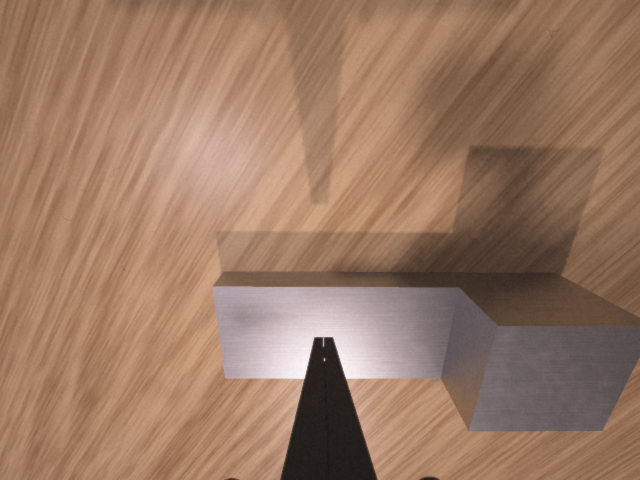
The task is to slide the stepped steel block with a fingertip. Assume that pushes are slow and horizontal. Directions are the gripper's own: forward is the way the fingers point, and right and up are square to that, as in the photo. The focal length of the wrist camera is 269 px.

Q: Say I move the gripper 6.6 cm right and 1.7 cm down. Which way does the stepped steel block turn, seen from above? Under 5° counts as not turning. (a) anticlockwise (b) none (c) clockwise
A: b
